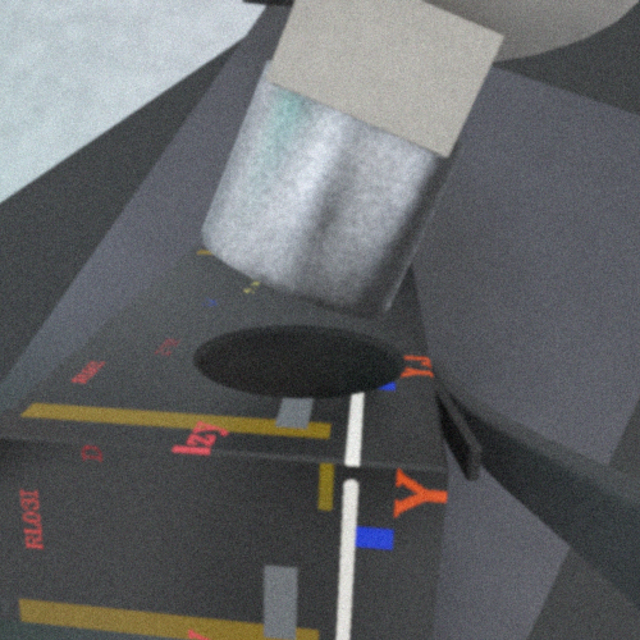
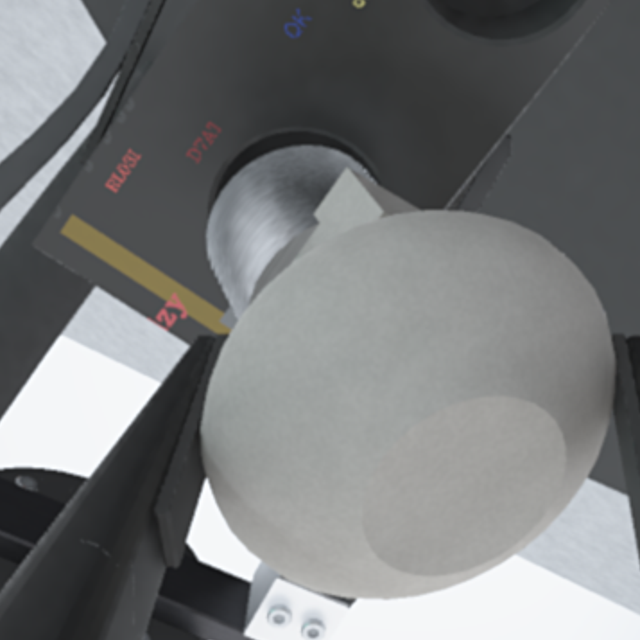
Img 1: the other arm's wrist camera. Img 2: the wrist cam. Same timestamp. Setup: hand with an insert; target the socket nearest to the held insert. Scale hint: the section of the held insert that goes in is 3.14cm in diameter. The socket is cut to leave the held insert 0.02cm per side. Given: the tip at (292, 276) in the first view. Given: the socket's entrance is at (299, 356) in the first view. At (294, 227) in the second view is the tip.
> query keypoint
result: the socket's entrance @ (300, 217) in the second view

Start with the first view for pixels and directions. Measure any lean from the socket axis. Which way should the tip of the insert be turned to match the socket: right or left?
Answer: Right
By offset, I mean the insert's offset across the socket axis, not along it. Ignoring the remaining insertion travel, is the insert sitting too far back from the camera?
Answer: Yes.
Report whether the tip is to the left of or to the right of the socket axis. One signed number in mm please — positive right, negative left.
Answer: -1.4
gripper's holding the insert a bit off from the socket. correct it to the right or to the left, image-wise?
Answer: to the right
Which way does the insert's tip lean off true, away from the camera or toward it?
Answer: Toward
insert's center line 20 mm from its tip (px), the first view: (344, 154)
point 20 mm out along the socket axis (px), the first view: (302, 232)
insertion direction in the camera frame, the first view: [-0.01, 0.94, 0.33]
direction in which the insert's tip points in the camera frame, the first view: [-0.38, 0.89, 0.26]
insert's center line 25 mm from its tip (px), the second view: (341, 298)
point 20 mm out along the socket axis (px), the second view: (292, 256)
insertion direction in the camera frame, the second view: [-0.03, -0.39, 0.92]
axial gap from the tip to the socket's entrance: 12.6 mm
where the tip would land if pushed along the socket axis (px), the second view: (299, 204)
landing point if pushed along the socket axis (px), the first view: (290, 352)
